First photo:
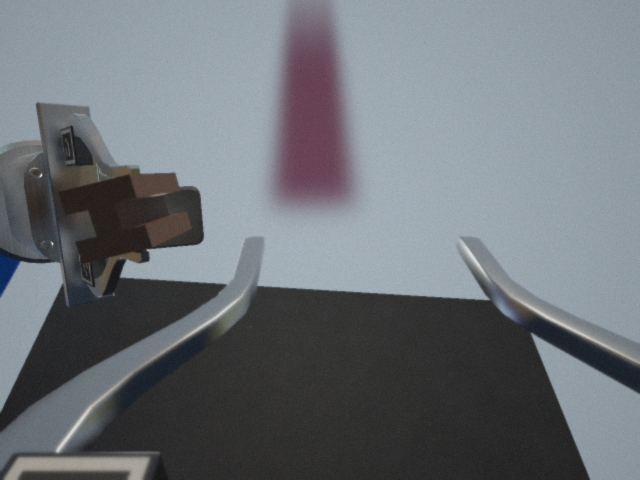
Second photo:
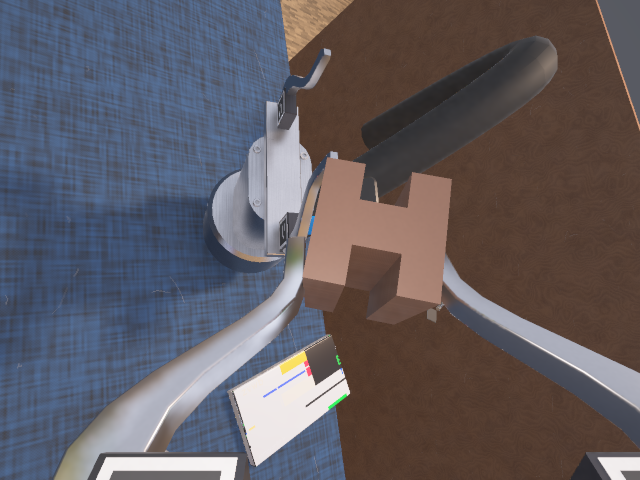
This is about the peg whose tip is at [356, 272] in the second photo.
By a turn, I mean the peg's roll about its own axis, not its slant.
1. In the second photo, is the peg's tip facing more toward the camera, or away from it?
Away

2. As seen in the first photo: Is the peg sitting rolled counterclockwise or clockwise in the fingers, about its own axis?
Counterclockwise
